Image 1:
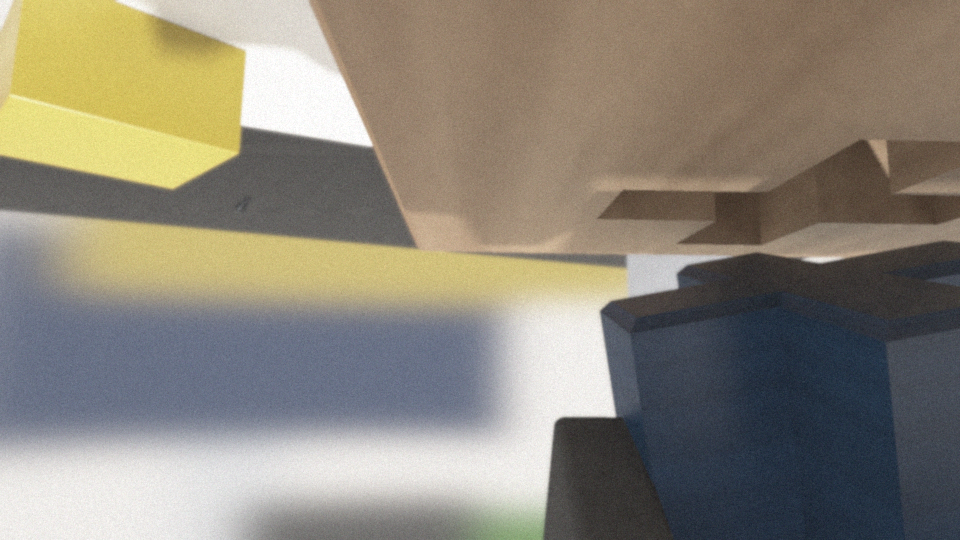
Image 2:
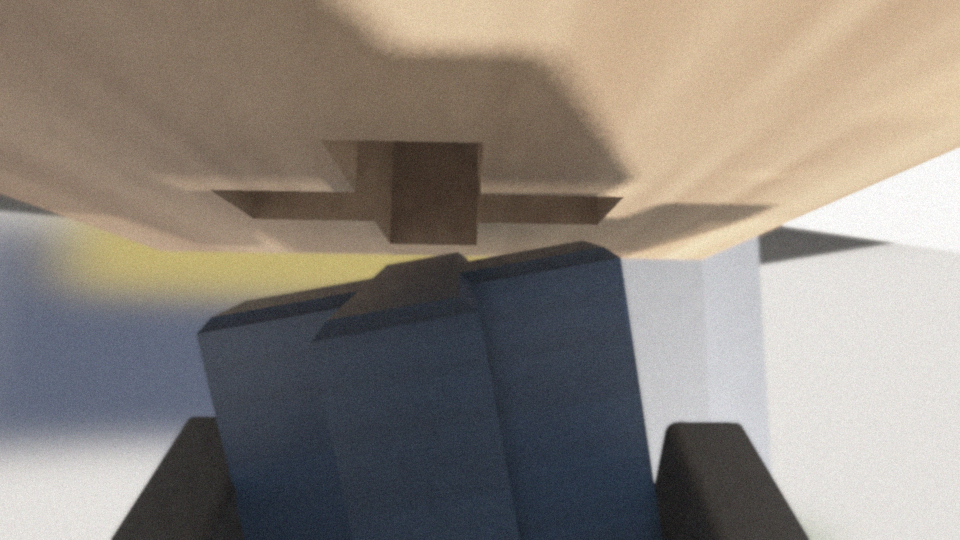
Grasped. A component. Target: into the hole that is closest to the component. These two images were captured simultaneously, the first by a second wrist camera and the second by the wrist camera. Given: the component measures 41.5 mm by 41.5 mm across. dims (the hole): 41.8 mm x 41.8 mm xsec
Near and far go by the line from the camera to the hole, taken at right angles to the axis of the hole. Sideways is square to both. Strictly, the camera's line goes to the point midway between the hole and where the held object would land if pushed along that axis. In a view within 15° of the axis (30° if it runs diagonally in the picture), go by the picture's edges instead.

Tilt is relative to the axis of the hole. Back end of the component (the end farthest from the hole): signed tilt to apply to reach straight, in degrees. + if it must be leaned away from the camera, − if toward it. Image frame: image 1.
-19°
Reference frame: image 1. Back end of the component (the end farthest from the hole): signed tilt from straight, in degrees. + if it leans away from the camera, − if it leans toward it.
19°
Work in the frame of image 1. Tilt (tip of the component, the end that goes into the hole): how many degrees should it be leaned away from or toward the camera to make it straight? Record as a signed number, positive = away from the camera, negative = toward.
19°
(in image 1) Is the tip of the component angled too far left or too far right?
Too far left
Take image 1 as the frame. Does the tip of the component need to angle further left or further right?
Further right
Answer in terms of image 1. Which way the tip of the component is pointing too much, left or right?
It points too much to the left.
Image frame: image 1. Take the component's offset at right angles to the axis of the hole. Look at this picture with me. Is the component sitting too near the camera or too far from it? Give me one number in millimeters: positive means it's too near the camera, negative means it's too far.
+2.0 mm
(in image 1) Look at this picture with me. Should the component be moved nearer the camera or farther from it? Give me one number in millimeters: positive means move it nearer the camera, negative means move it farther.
-2.0 mm
